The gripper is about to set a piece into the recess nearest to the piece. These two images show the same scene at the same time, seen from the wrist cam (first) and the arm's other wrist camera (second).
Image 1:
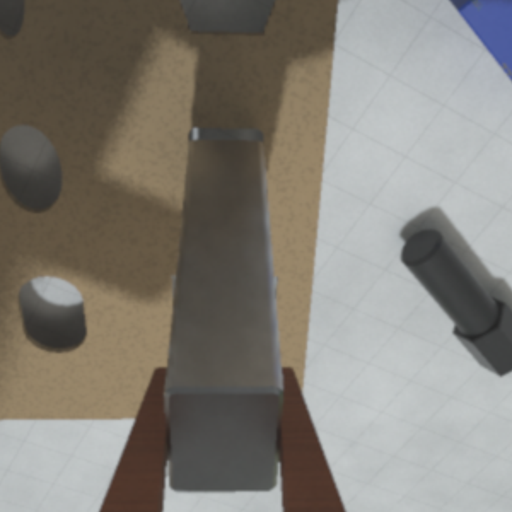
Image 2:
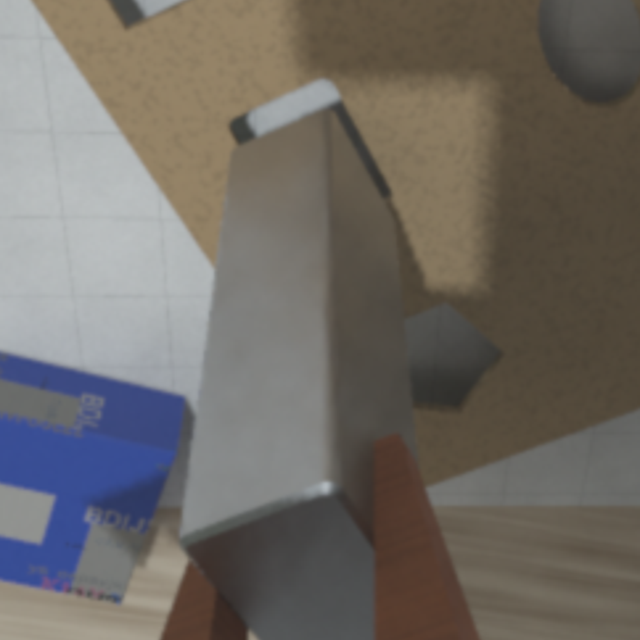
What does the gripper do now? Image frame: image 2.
Move the piece 1.0 mm towards the camera. Then guide it straight in.
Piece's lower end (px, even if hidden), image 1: (226, 183)
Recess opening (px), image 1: (225, 173)
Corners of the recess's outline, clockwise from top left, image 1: (187, 127), (264, 129), (260, 215), (189, 215)
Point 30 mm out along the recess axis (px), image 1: (225, 236)
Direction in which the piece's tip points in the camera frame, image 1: [-0.05, -0.56, 0.82]
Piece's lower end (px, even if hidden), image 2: (314, 188)
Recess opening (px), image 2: (312, 161)
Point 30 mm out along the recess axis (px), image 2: (311, 257)
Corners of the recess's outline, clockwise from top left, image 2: (223, 122), (328, 75), (396, 199), (297, 241)
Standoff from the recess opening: 7.2 mm
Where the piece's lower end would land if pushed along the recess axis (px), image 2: (314, 167)
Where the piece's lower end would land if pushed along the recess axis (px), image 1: (226, 169)
